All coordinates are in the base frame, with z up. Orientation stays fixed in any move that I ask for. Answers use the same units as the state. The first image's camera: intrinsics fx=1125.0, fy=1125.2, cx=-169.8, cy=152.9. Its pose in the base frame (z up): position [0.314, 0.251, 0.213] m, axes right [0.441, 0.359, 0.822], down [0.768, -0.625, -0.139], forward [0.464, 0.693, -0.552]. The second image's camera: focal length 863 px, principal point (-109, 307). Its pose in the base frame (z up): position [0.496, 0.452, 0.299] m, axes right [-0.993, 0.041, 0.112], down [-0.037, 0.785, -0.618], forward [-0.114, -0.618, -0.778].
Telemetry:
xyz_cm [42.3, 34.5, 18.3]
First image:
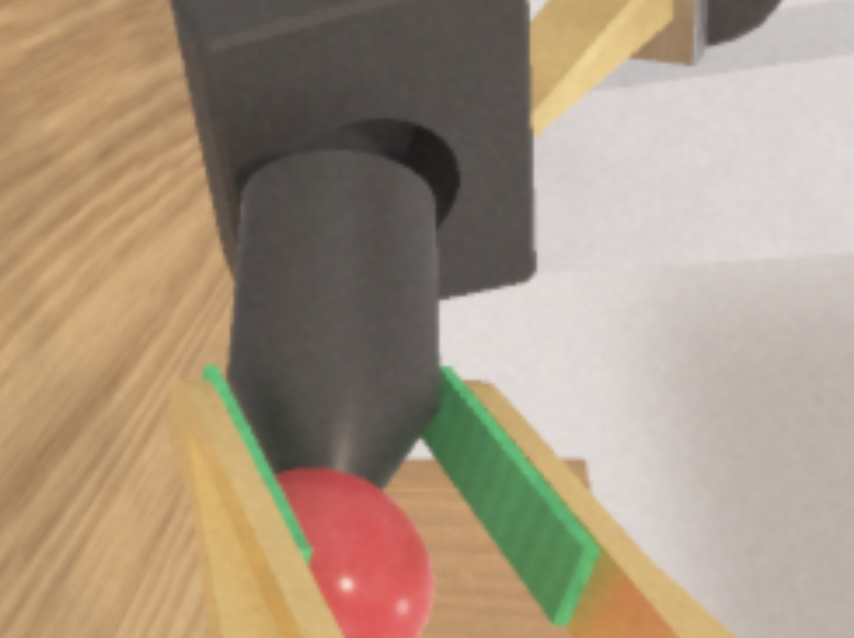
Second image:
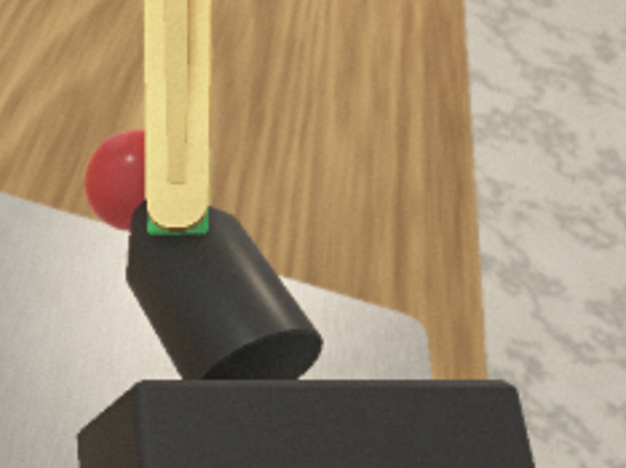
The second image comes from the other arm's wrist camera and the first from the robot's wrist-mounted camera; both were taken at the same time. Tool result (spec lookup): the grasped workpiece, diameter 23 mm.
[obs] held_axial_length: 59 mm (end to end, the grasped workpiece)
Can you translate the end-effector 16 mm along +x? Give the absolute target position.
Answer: [43.9, 34.5, 18.3]
